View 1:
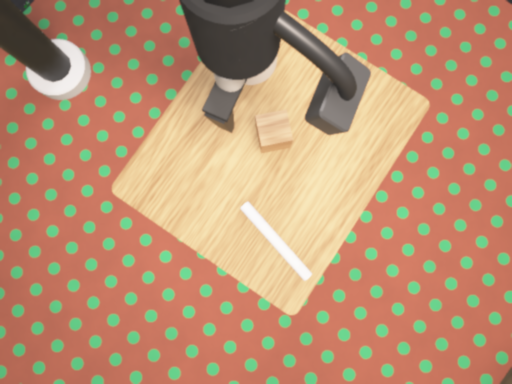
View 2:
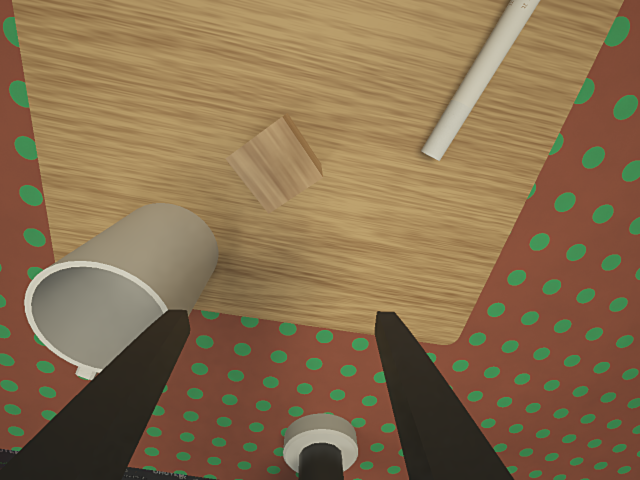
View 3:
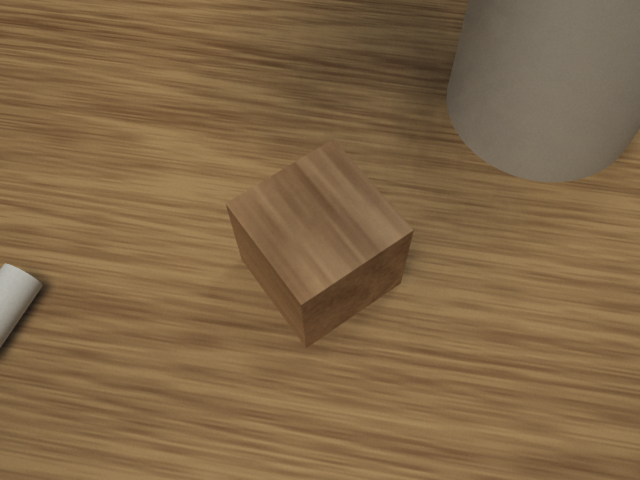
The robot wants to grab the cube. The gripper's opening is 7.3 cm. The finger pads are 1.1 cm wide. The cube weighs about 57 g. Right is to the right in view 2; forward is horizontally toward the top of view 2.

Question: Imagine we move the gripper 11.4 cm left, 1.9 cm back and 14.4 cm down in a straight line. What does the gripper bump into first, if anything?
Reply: The mug
